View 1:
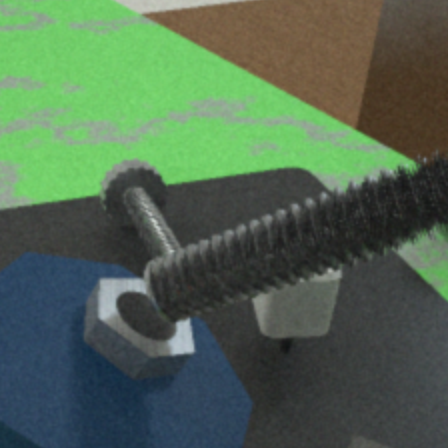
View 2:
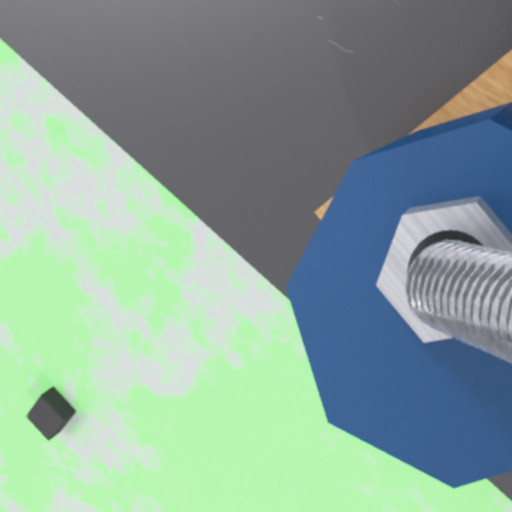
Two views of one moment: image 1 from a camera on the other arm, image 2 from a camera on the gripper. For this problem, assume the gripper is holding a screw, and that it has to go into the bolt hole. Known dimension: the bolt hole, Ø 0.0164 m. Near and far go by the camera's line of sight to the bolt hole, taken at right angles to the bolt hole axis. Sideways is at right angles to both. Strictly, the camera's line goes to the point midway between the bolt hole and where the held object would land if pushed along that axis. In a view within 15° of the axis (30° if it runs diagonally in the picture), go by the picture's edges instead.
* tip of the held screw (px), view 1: (162, 292)
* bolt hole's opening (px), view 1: (147, 315)
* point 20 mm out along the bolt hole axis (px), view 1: (189, 252)
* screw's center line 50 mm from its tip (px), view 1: (383, 213)
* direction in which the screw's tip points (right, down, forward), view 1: [-0.83, 0.26, 0.49]
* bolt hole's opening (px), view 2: (450, 272)
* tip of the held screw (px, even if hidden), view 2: (444, 283)
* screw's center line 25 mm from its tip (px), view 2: (506, 303)
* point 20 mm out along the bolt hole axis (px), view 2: (434, 301)
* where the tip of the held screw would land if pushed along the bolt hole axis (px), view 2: (450, 272)
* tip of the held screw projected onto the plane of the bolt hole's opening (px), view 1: (146, 315)
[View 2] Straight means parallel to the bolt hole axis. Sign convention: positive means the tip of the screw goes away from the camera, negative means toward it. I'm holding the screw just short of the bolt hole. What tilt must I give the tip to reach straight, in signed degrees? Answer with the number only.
-21
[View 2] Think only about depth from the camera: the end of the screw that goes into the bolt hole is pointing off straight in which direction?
Away from the camera
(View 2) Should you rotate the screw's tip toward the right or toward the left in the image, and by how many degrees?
Toward the right, 24°
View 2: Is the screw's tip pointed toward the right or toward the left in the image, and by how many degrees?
Toward the left, 24°
